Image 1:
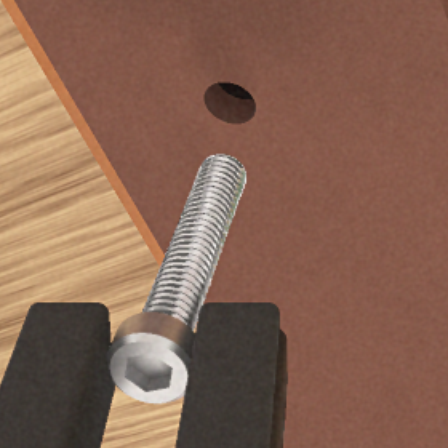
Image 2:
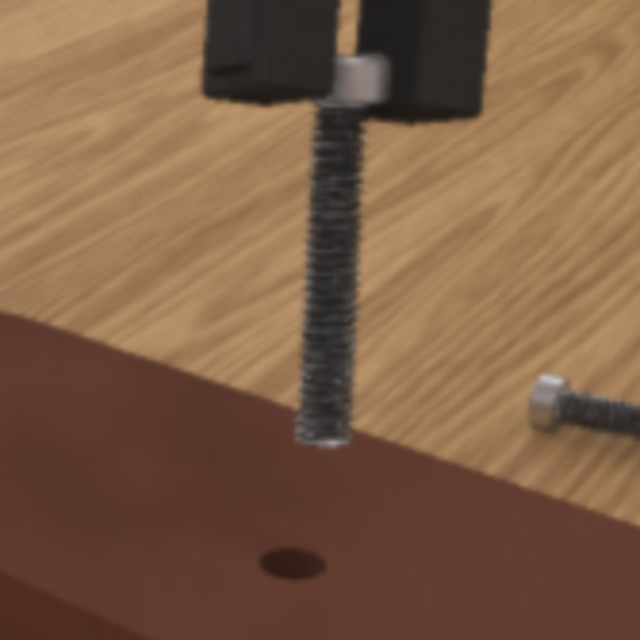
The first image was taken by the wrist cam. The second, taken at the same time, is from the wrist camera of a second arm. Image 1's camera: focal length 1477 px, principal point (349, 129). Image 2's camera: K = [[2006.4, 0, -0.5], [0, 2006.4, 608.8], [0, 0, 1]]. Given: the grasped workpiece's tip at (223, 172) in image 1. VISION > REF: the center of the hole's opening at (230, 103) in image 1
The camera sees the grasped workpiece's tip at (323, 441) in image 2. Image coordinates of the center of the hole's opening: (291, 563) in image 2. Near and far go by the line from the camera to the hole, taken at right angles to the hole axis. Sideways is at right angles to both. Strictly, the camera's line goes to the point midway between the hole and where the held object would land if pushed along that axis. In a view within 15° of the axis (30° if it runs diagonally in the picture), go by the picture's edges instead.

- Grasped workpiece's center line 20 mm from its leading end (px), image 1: (179, 290)
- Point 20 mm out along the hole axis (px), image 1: (172, 231)
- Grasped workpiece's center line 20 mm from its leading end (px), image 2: (335, 201)
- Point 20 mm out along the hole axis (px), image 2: (305, 347)
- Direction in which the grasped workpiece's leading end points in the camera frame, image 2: [0.00, 0.96, 0.30]
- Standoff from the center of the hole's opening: 11.0 mm
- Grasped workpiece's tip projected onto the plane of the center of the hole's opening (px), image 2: (315, 556)
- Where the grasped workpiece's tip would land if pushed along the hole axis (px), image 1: (252, 104)
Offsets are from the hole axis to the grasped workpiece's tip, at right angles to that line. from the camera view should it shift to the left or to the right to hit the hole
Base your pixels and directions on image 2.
to the left
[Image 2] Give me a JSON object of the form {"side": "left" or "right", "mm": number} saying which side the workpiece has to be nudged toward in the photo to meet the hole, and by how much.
{"side": "left", "mm": 2.0}
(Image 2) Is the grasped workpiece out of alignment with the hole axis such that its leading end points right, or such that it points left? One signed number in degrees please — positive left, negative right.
-1
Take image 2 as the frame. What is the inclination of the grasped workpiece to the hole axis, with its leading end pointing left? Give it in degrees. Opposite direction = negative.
-1
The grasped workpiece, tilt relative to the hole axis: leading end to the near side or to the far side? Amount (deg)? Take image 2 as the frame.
Near side, 12°
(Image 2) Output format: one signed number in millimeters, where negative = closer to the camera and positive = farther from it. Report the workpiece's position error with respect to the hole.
1.7
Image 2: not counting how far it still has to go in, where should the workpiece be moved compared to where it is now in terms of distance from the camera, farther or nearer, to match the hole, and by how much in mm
nearer, 1.7 mm
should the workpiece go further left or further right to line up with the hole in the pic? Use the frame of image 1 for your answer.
further left
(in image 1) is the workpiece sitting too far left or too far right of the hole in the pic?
too far right
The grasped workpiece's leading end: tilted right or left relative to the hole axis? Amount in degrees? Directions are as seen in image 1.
Left, 1°
